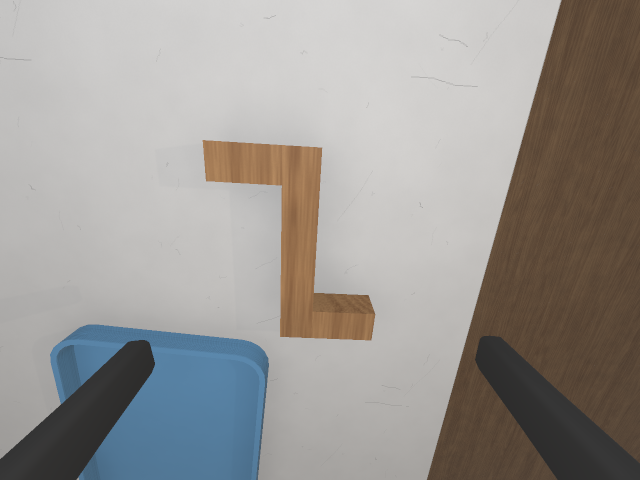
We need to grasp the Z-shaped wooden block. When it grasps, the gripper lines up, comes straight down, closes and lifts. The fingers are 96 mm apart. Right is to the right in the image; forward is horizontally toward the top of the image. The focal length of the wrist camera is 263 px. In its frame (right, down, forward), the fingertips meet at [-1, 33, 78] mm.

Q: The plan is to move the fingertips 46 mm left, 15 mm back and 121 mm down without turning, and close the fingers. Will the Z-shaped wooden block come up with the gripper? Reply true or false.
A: true
